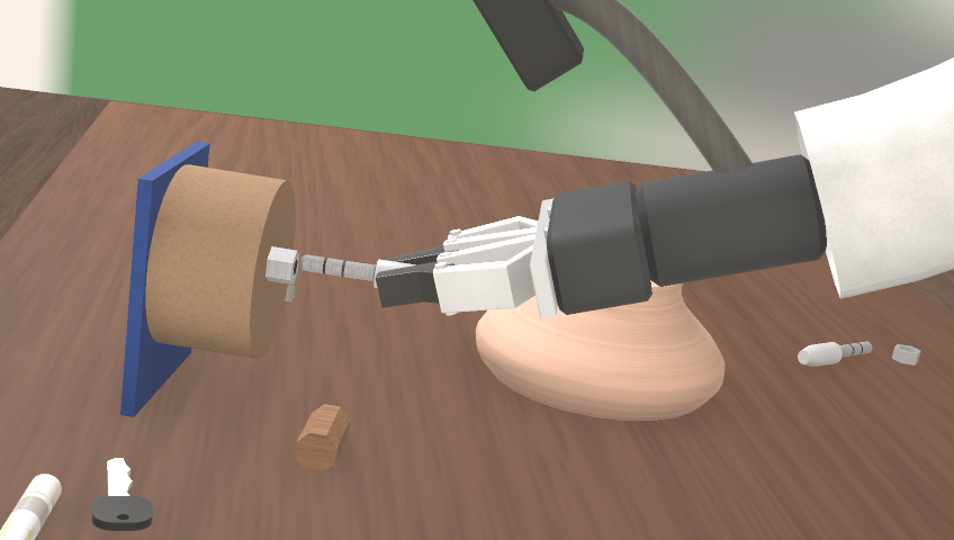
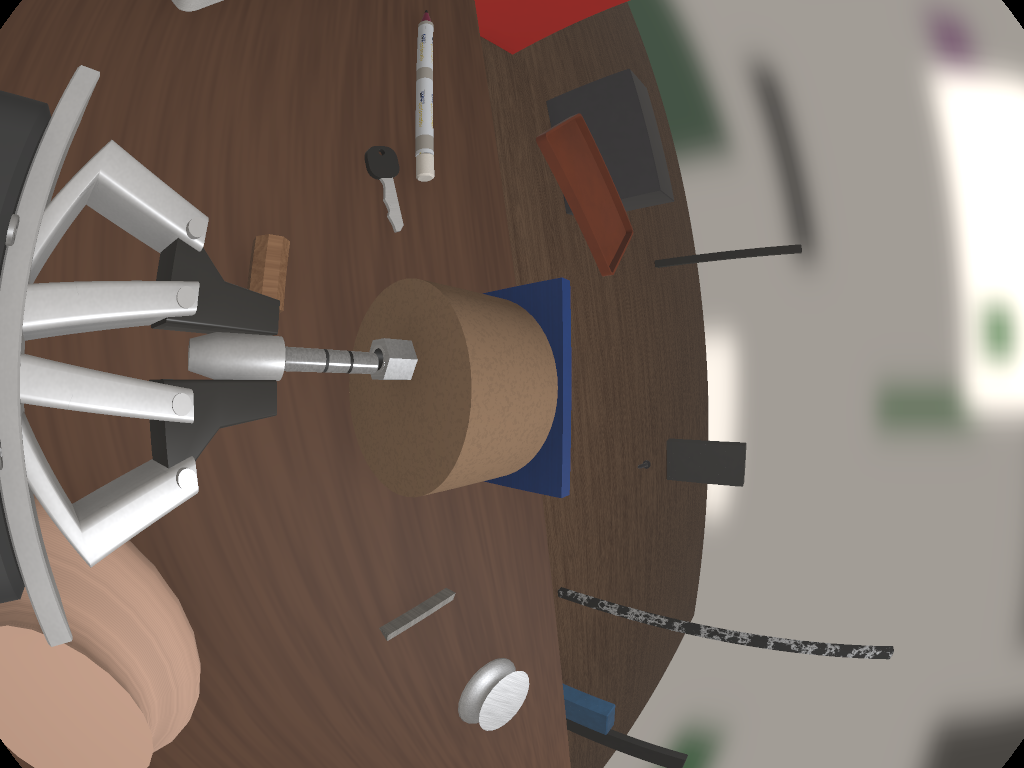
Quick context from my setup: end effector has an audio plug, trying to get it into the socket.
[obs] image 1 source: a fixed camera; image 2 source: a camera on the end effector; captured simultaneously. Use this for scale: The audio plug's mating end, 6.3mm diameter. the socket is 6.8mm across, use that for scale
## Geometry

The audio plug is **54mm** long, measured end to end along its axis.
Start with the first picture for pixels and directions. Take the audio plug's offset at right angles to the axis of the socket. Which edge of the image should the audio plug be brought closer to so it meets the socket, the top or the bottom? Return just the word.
bottom
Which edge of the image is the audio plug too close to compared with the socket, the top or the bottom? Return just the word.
top
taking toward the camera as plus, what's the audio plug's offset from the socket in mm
-0.7 mm
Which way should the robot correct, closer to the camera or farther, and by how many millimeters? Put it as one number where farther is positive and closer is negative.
-0.7 mm
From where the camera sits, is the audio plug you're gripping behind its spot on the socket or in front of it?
Behind
